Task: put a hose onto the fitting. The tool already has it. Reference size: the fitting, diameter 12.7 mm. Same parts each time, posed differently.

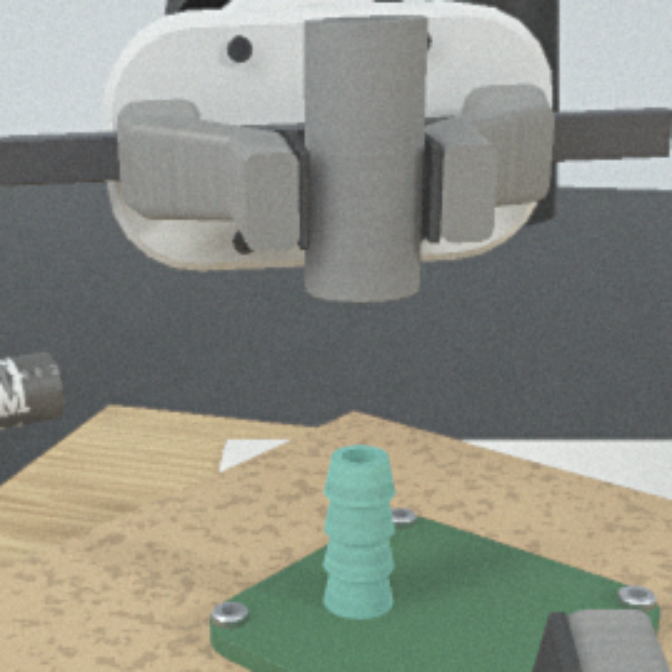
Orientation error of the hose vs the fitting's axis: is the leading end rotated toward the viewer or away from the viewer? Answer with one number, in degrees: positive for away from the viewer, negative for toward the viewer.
0
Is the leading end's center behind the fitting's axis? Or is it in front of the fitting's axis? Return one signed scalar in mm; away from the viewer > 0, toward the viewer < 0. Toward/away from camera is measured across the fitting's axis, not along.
0
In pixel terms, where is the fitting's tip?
(360, 455)
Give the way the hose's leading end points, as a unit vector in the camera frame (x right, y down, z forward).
[0.04, 0.92, 0.40]

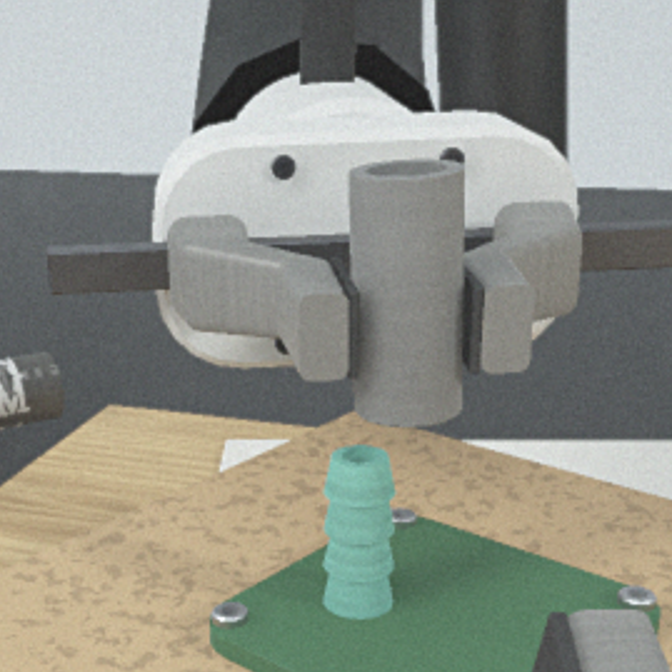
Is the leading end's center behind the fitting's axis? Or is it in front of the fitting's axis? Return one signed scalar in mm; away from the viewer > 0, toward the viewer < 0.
6
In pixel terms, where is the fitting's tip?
(360, 455)
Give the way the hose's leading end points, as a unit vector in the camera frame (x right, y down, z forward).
[0.08, 0.91, 0.40]

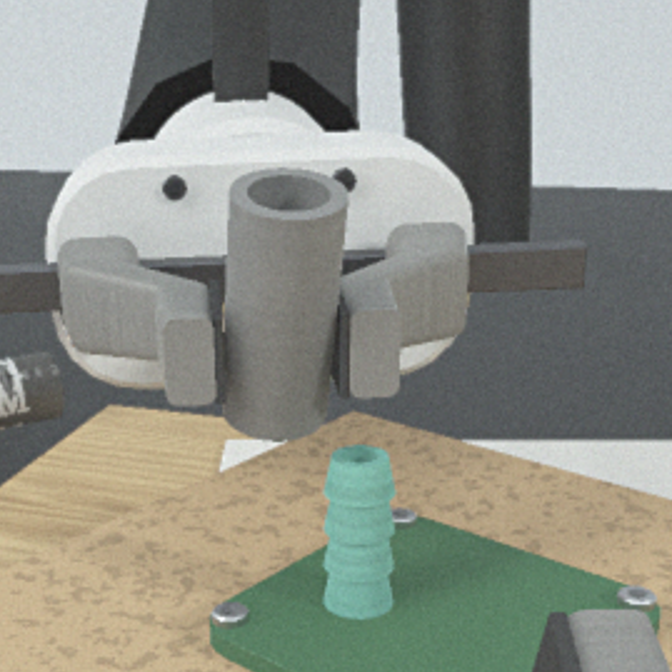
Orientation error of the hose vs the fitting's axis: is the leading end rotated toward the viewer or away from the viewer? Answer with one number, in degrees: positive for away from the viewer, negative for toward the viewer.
14
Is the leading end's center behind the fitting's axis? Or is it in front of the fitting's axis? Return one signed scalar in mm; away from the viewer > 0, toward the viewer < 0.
4
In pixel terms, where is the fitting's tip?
(360, 455)
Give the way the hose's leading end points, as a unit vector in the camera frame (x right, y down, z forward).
[-0.02, 0.79, 0.62]

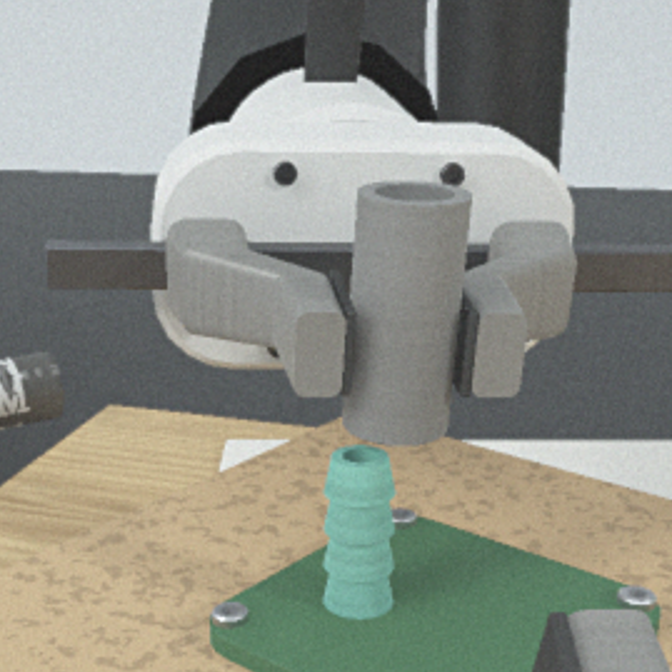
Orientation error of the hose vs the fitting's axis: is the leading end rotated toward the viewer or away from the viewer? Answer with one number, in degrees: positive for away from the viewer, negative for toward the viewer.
2
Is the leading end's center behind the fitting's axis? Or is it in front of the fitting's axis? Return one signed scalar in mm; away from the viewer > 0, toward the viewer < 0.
7
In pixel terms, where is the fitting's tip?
(360, 455)
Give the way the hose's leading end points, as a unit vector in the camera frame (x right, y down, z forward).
[-0.01, 0.90, 0.43]

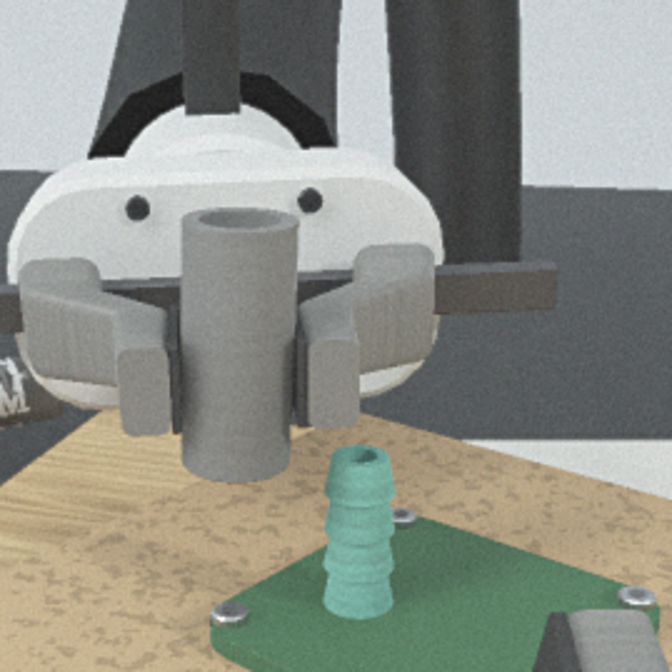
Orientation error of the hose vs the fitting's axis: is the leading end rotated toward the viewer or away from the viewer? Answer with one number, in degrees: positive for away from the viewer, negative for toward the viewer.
1
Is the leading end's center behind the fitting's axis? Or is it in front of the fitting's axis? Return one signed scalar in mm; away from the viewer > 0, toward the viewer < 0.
-5
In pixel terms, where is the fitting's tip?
(360, 455)
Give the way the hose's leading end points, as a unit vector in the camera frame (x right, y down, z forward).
[-0.01, 0.91, 0.41]

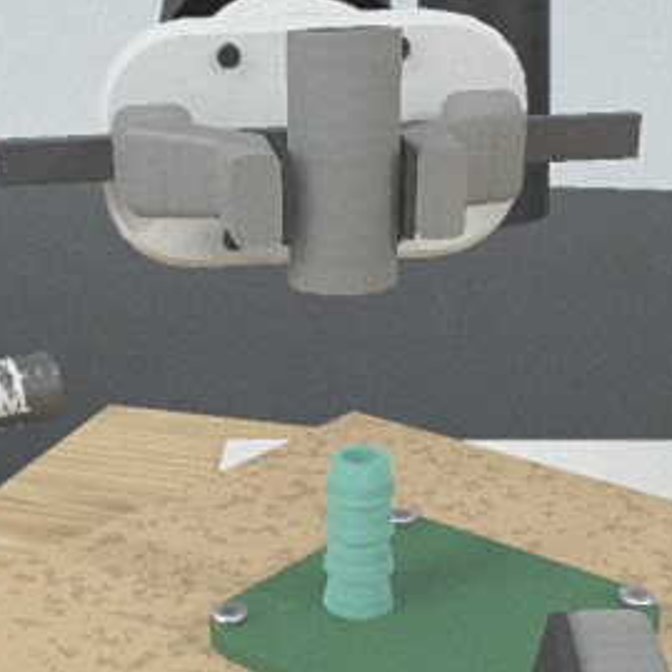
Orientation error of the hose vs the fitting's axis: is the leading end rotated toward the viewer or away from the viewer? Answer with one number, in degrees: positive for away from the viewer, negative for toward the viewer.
0
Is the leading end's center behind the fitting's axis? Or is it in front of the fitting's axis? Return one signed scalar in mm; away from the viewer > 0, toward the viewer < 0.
12
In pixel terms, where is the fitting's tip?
(360, 455)
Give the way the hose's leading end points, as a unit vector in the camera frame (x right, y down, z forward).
[0.04, 0.92, 0.40]

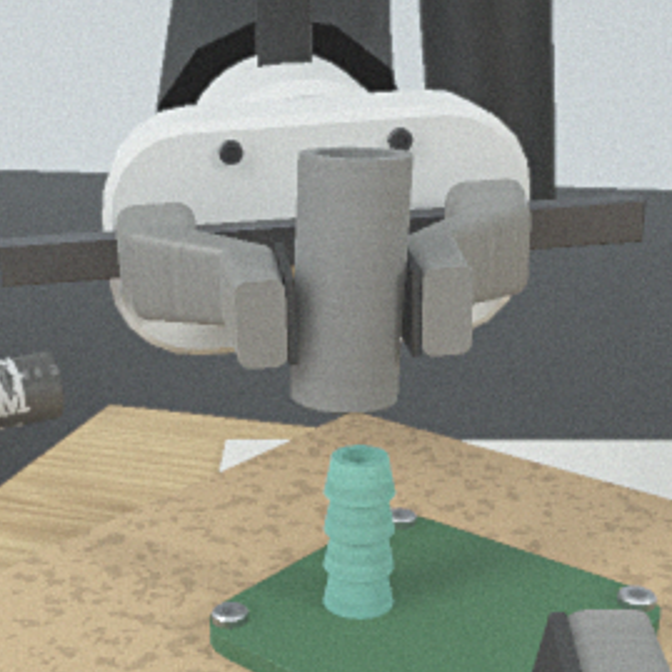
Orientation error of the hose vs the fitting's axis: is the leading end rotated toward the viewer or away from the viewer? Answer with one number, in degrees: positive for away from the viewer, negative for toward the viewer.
-2
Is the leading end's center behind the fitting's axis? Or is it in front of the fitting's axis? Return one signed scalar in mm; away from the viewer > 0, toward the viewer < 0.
4
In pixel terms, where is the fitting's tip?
(360, 455)
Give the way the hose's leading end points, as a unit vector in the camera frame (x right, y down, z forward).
[0.00, 0.93, 0.37]

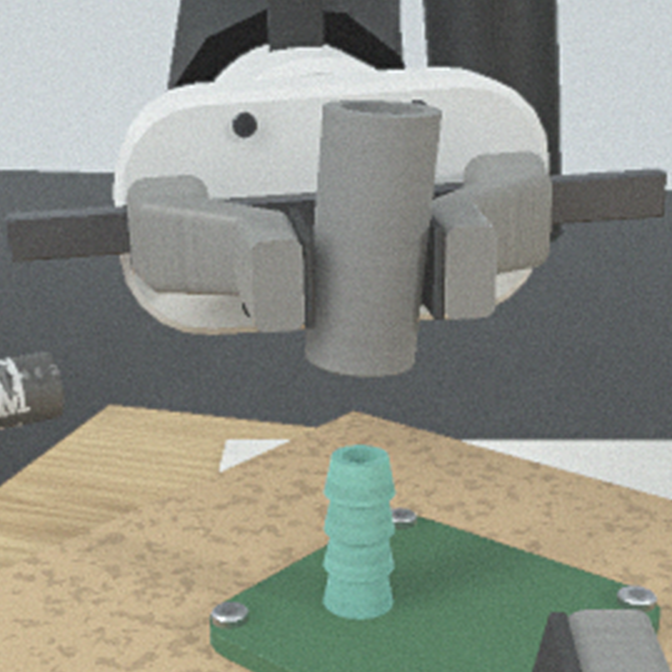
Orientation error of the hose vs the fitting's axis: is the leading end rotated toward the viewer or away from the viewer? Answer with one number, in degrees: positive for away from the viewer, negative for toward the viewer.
1
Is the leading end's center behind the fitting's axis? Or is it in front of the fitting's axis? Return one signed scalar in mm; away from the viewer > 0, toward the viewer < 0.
3
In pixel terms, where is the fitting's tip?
(360, 455)
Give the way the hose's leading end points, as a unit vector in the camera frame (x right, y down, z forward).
[-0.03, 0.91, 0.42]
